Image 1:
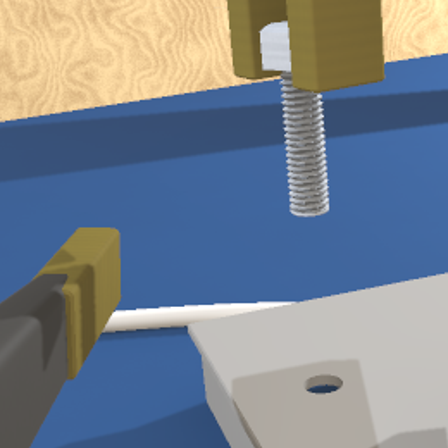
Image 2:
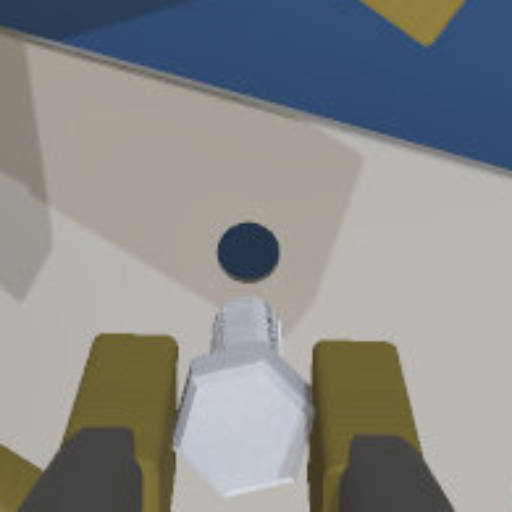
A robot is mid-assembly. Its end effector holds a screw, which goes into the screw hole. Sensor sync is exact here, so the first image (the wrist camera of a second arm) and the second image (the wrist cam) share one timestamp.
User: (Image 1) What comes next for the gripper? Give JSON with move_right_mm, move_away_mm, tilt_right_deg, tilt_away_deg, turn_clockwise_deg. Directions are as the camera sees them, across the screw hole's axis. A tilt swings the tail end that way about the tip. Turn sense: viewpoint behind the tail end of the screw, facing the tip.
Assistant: {"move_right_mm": 0.1, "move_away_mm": 0.0, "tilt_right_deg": 0, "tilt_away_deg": 0, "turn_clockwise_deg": 0}
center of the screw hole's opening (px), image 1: [323, 384]
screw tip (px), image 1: [310, 210]
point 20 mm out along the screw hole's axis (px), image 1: [316, 295]
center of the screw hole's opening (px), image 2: [248, 253]
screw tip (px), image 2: [246, 329]
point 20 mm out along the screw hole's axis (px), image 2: [247, 290]
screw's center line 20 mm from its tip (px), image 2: [245, 381]
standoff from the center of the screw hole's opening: 37.8 mm
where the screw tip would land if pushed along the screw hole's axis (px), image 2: [248, 252]
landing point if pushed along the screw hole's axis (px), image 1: [322, 384]
